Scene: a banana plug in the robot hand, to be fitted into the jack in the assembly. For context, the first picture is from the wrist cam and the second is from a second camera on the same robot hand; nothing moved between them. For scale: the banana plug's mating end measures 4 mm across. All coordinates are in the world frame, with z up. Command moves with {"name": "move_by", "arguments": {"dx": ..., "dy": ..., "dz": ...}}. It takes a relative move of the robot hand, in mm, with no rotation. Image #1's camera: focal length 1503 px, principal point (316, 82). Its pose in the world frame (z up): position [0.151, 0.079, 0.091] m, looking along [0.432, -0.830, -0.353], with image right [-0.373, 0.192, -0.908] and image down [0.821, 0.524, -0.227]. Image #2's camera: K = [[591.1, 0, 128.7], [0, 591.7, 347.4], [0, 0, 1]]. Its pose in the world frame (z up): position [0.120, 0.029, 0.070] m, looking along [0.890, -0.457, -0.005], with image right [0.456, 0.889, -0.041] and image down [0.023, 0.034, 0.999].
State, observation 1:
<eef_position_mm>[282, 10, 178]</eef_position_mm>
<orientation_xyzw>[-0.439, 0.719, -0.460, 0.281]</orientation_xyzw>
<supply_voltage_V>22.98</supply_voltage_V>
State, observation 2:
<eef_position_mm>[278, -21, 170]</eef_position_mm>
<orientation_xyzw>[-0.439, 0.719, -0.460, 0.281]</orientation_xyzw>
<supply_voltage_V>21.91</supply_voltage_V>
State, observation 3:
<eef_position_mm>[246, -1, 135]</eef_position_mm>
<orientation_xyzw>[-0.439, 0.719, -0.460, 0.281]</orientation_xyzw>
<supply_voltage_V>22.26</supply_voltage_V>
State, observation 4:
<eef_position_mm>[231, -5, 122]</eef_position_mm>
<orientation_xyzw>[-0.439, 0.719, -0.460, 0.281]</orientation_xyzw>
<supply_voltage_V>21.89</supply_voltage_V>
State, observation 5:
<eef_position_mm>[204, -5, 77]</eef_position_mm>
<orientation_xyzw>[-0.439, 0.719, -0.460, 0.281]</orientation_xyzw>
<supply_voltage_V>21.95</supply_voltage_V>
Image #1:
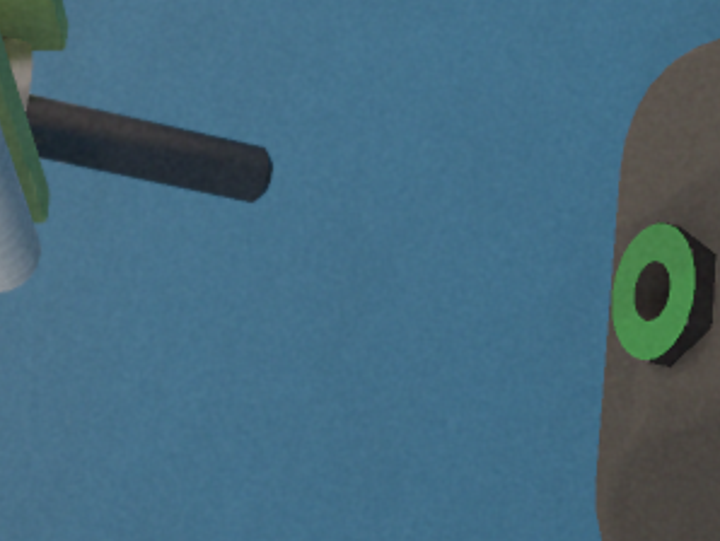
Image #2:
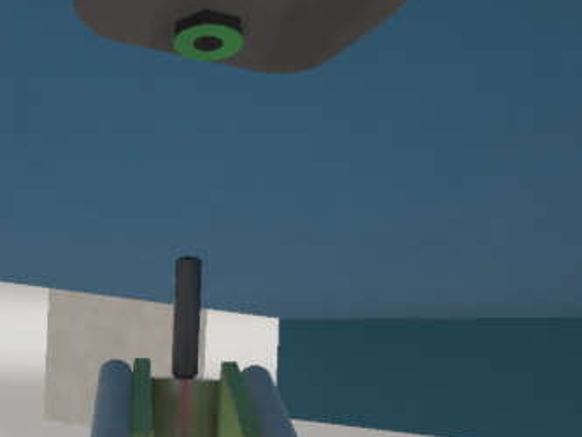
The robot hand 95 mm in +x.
{"name": "move_by", "arguments": {"dx": 95, "dy": 0, "dz": 0}}
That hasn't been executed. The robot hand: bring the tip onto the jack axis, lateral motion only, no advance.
{"name": "move_by", "arguments": {"dx": 2, "dy": 1, "dz": 0}}
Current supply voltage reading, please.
21.95 V
